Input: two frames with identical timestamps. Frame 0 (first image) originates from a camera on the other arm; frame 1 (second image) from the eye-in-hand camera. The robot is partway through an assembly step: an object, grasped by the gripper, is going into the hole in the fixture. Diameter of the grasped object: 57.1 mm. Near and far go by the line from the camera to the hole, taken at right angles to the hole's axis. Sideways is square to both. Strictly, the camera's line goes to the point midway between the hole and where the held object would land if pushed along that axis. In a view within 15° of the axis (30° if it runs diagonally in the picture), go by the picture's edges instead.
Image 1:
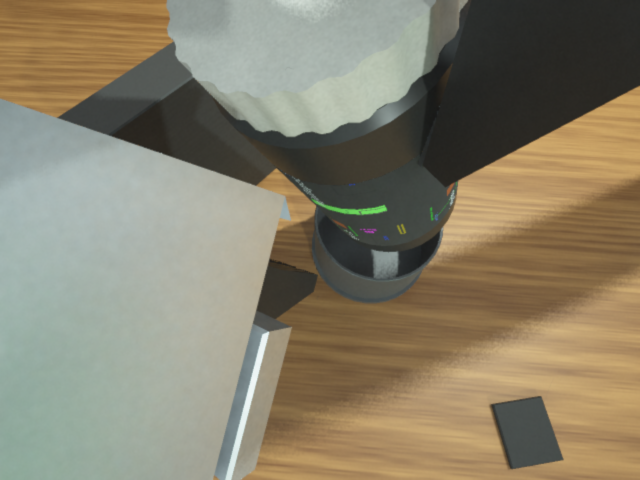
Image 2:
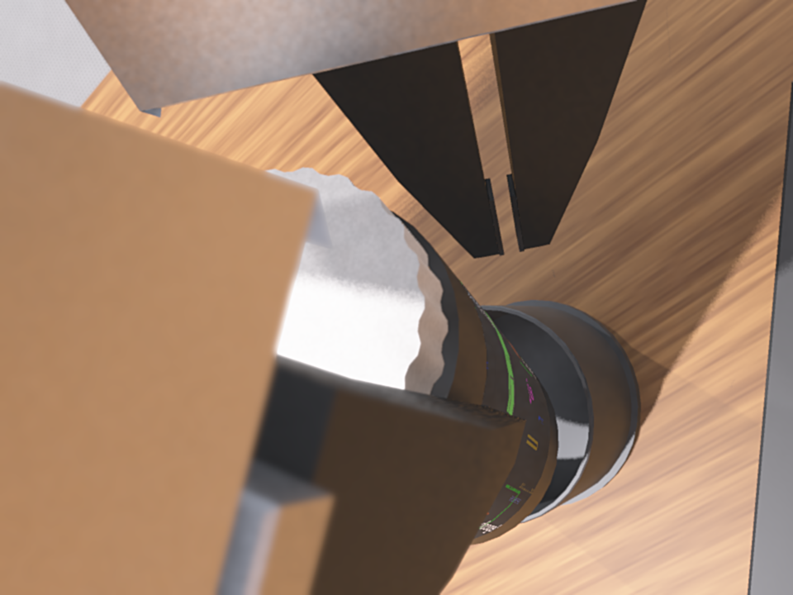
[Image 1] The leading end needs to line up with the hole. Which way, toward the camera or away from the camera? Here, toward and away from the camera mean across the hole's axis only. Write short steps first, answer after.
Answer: Image 1: leading end at (391, 193), hole at (378, 218)
Image 2: leading end at (458, 441), hole at (486, 414)
Let g be the gap along the axis, d the offset away from image 1's camera, and s the offset to the right in image 1
s ≈ 1.3 mm
In image 1 it looks 13.1 mm out along the axis: 0.46 g + 0.89 d - 0.01 s = 13.1
In image 2 it looks 5.1 mm across the axis (down is positive): 1.0 d - 0.02 s = 5.1
Solving: g = 18.6 mm, d = 5.1 mm
So: Toward
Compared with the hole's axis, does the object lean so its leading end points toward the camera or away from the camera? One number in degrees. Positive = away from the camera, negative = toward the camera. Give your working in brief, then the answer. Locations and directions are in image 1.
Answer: Leading end at (391, 193)
50 mm back along its center line: (371, 140)
If it were straight, that would be at (420, 118)
The difference has a component of 29.6 px toward the camera
At about 2.4 px/mm, that's 29.6 / 2.4 = 12.3 mm
Its back end leans asin(12.3 / 50) = 14° that way, so its leading end points away from the camera
So: 14
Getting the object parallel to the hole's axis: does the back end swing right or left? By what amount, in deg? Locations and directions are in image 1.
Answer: 15° right
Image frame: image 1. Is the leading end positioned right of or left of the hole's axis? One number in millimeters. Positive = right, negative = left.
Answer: 1.3
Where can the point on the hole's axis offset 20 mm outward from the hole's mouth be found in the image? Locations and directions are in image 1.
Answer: (385, 199)
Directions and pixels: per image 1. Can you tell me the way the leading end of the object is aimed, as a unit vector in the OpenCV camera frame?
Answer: [0.32, 0.23, 0.92]
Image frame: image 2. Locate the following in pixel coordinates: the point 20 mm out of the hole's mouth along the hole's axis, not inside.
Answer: (455, 422)
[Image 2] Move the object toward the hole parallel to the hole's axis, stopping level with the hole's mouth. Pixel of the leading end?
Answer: (486, 432)
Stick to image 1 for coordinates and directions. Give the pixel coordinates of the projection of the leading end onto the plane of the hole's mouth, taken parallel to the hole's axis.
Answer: (384, 211)
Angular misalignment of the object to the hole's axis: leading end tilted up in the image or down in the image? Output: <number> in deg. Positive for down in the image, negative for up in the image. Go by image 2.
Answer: 14
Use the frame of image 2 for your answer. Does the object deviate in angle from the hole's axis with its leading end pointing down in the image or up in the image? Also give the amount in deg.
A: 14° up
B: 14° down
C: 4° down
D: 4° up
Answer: B
